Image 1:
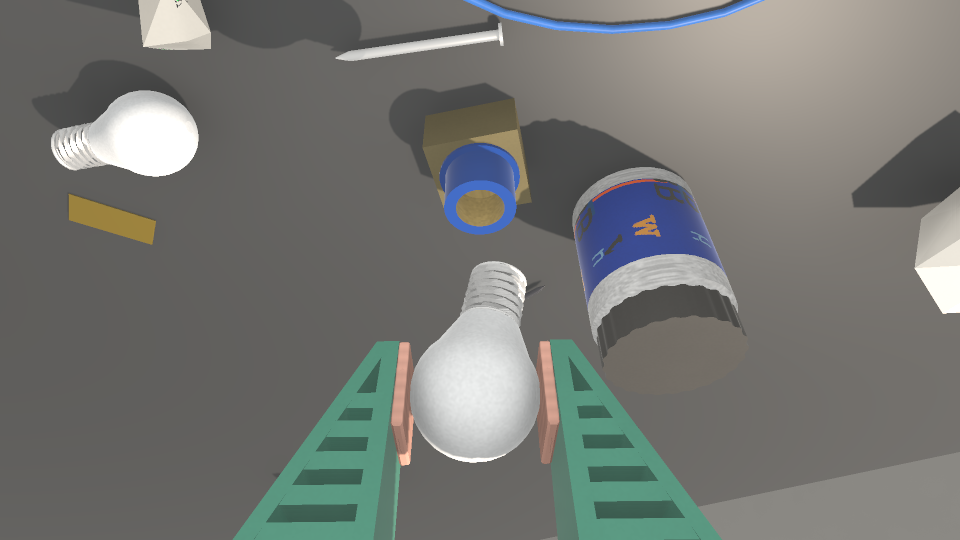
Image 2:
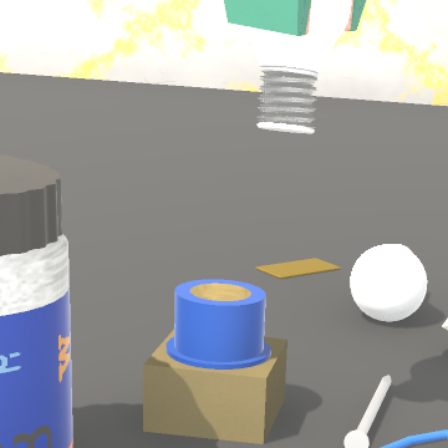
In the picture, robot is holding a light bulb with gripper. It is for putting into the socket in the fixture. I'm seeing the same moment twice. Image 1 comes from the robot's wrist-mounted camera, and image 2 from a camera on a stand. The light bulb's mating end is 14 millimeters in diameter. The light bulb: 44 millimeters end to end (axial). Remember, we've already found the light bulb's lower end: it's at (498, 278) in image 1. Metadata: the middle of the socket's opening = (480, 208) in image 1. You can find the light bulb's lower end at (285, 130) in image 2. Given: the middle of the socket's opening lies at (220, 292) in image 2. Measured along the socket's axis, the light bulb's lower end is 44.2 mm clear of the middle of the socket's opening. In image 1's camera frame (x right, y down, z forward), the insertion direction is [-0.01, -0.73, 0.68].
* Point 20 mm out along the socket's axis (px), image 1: (481, 254)
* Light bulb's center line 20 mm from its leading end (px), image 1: (484, 350)
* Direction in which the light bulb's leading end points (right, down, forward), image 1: [0.18, -0.77, 0.62]
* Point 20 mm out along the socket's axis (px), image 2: (223, 215)
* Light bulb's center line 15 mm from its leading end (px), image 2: (289, 65)
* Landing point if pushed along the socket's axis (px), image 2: (277, 307)
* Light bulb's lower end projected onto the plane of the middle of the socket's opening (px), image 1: (493, 164)
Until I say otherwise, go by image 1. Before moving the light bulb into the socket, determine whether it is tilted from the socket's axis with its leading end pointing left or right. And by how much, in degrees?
11° right
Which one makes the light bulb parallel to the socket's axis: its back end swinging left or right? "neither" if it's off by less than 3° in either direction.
Right
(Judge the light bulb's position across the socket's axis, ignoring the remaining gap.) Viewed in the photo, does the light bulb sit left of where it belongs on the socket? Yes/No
No
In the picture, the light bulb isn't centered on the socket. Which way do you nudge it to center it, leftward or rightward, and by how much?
Leftward, 4 mm
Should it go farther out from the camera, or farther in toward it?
Farther out from the camera, 17 mm.
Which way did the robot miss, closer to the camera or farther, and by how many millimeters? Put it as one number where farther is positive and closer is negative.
-17 mm
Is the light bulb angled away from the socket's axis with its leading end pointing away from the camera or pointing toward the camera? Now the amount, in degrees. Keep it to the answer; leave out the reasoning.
4° toward
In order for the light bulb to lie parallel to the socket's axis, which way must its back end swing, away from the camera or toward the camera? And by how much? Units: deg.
4° toward
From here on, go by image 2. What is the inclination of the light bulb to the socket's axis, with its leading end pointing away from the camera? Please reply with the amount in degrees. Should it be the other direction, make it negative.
-12
